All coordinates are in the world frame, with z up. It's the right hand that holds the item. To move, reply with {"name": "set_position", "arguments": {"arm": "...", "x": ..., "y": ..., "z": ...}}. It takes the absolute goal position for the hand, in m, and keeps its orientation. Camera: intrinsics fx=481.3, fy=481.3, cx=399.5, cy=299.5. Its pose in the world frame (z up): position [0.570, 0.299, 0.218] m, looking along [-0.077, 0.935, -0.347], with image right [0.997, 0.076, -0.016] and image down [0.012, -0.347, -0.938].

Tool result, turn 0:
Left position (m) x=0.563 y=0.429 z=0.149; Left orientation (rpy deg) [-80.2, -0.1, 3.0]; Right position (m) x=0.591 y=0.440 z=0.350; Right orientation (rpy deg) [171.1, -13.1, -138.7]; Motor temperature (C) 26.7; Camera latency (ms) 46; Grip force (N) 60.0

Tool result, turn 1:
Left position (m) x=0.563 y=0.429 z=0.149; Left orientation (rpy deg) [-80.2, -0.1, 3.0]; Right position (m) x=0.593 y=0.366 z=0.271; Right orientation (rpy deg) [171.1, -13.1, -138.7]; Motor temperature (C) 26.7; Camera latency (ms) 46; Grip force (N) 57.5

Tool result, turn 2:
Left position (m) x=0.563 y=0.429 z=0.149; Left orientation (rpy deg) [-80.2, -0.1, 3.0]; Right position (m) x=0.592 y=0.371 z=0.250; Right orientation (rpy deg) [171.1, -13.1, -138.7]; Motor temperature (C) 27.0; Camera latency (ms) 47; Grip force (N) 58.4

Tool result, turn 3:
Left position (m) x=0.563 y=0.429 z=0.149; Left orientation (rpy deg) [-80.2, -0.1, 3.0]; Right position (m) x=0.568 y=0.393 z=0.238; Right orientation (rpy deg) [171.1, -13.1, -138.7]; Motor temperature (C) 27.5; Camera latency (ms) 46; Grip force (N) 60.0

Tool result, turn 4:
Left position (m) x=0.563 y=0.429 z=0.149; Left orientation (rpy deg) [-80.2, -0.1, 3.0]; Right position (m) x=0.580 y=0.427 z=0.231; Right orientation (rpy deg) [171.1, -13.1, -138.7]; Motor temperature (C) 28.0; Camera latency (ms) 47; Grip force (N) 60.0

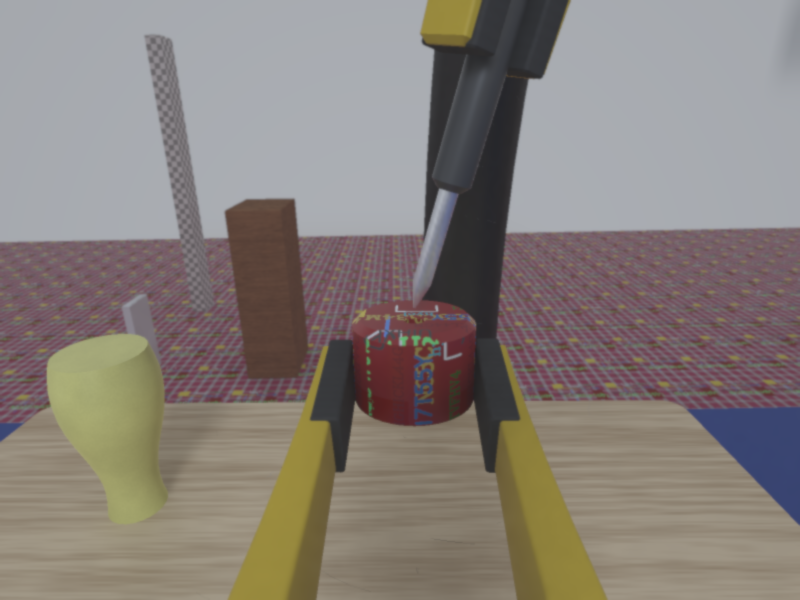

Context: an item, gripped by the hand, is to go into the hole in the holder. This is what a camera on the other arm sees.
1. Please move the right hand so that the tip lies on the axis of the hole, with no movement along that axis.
{"name": "set_position", "arguments": {"arm": "right", "x": 0.580, "y": 0.427, "z": 0.231}}

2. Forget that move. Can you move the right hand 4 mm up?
{"name": "set_position", "arguments": {"arm": "right", "x": 0.580, "y": 0.427, "z": 0.235}}
